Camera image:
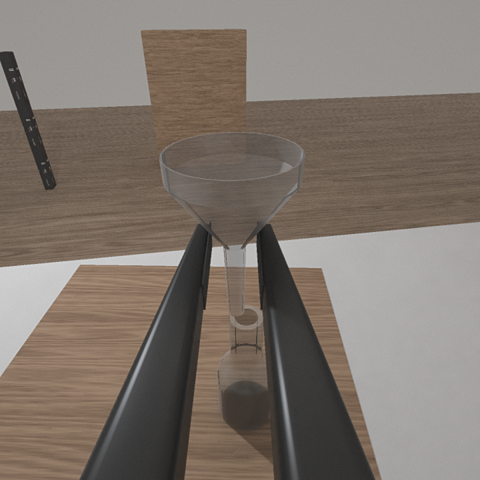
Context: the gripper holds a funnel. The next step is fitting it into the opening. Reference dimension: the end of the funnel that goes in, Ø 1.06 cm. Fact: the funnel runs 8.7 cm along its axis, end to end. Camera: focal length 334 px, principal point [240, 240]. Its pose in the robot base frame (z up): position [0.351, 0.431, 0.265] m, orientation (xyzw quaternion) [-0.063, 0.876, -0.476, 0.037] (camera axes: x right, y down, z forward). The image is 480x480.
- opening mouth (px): [246, 316]
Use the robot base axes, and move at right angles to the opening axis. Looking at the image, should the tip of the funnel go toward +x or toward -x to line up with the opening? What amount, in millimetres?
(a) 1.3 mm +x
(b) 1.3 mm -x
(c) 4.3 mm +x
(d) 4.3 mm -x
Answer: d
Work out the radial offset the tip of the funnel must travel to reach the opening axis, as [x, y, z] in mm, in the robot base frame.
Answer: [-4.3, -9.1, 0.0]
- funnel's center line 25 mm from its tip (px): [235, 274]
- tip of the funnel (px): [236, 310]
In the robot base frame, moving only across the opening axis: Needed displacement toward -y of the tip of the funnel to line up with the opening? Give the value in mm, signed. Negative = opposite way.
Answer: 9.1
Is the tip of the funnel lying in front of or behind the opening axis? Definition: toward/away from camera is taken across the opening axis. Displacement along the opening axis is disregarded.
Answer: in front
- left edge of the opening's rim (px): [234, 316]
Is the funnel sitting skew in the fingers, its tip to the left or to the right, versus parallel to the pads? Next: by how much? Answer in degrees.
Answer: 1° right
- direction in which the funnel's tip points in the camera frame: [0.01, 0.83, 0.55]
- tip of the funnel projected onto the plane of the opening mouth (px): [236, 327]
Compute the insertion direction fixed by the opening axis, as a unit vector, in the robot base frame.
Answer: [0.00, 0.00, -1.00]
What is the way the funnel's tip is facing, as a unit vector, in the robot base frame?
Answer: [0.00, -0.01, -1.00]
